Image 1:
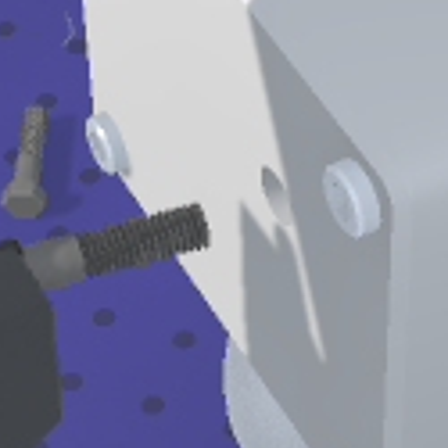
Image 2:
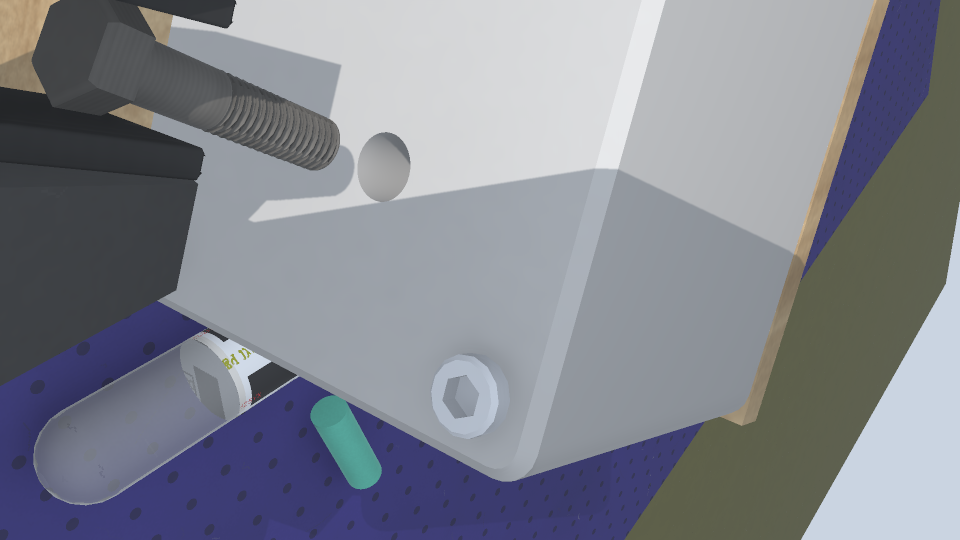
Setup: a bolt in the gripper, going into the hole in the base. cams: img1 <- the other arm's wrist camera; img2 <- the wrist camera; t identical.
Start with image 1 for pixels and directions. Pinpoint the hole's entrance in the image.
(276, 196)
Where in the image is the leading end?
(203, 224)
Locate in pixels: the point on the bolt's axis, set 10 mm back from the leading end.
(83, 255)
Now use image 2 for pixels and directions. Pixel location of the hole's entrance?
(383, 167)
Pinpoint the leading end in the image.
(319, 144)
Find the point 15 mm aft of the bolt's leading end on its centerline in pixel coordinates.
(150, 75)
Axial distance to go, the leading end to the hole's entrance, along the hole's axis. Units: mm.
6 mm
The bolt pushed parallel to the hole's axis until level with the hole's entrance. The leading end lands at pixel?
(378, 153)
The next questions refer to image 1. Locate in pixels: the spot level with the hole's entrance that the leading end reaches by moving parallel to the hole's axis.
(271, 196)
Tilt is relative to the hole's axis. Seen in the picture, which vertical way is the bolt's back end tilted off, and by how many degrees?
Up, 8.0°
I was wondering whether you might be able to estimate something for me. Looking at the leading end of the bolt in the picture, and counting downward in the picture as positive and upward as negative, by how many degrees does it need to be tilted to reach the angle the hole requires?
-8.0°
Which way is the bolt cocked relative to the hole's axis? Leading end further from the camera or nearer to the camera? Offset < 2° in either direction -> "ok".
Nearer
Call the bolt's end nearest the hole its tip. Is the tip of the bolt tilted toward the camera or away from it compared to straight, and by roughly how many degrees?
Toward the camera, 5.6°
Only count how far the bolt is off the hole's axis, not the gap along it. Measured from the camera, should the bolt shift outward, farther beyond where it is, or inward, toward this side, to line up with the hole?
Inward
